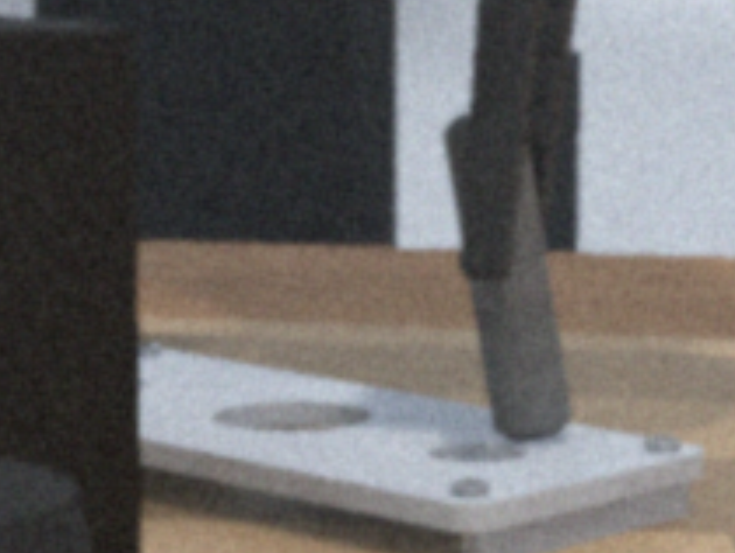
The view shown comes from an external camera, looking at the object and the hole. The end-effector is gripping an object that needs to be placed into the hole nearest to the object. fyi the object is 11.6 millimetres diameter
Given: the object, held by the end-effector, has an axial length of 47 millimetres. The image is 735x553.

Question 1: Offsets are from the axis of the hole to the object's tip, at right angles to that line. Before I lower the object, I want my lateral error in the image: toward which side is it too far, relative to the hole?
The right.

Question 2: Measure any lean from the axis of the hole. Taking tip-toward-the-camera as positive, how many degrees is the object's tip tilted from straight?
-4 degrees

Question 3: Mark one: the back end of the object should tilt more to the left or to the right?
right

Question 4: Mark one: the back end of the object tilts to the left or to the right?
left

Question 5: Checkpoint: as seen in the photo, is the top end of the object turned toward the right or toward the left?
left

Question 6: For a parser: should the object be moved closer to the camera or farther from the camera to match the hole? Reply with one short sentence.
It should be moved closer to the camera.

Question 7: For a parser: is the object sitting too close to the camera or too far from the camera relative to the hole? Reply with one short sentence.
It is too far from the camera.
